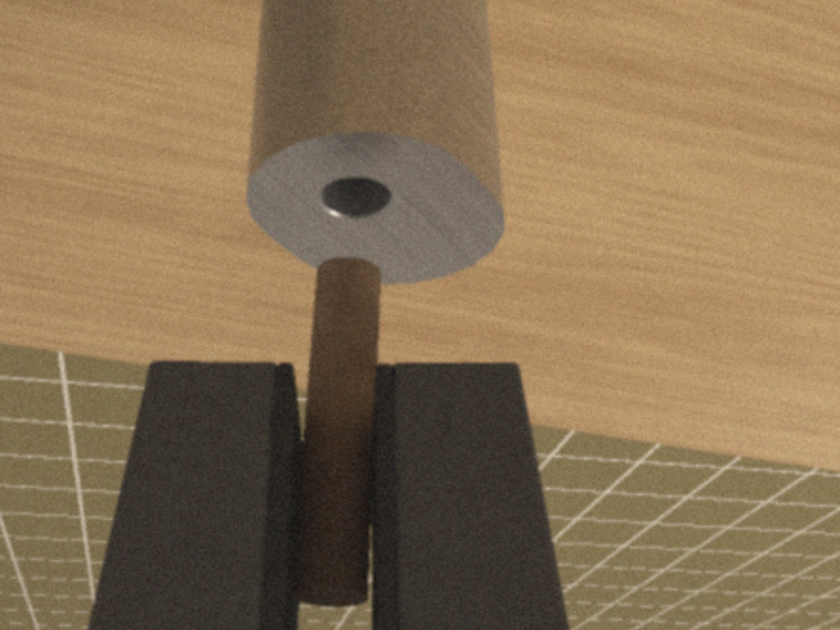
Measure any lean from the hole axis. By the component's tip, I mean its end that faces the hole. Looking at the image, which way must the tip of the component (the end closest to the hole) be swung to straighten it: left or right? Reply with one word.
left
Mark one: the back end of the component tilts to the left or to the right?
left
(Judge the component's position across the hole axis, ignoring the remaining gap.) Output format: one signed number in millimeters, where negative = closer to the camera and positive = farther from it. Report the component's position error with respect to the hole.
0.9
